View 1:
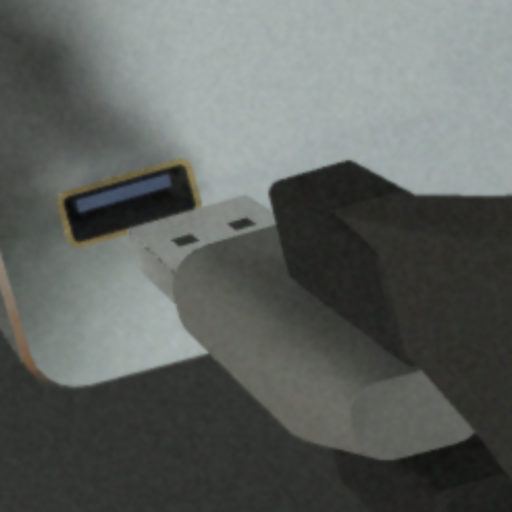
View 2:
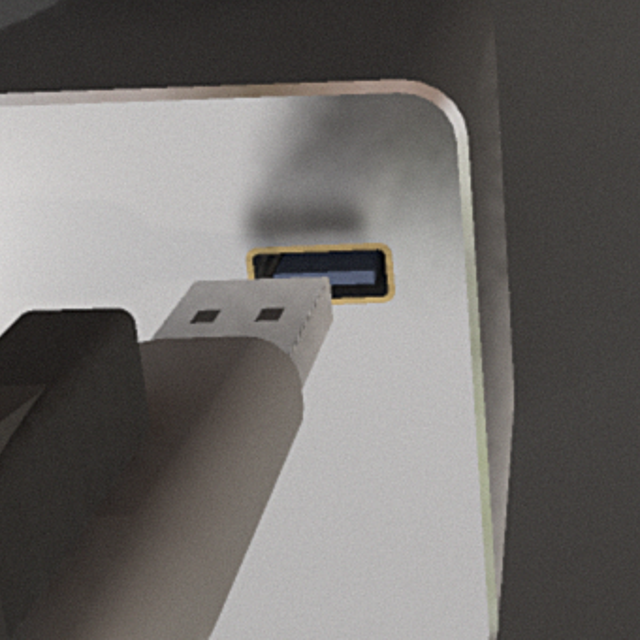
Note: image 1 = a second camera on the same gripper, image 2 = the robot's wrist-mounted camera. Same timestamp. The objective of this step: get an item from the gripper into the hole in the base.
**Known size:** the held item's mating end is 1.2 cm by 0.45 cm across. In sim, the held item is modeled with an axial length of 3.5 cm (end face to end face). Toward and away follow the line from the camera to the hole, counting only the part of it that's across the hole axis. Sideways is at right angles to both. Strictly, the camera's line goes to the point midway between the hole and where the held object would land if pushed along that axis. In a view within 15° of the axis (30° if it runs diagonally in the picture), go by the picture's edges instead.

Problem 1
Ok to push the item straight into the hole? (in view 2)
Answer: Not yet. Move the item 4 mm right. Then slide it straight in.
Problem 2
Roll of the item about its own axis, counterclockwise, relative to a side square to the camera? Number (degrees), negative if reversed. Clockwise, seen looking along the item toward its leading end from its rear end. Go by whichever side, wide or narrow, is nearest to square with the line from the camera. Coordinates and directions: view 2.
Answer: 33.0
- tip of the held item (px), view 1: (191, 231)
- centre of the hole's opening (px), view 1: (129, 203)
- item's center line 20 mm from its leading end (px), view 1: (302, 320)
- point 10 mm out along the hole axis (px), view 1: (169, 237)
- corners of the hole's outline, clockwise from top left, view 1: (61, 198), (184, 162), (197, 209), (74, 243)
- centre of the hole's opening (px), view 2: (321, 275)
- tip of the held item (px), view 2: (264, 300)
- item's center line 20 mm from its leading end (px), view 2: (162, 472)
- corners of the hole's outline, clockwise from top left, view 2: (251, 253), (385, 248), (389, 296), (257, 301)
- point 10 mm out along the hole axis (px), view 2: (290, 342)
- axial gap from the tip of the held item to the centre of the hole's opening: 6 mm
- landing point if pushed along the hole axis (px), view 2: (285, 260)
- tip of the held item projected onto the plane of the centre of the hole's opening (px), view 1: (163, 209)
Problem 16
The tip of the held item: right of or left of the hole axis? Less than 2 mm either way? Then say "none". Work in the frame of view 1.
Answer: right
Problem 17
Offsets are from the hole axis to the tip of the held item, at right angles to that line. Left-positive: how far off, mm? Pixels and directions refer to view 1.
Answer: -4 mm
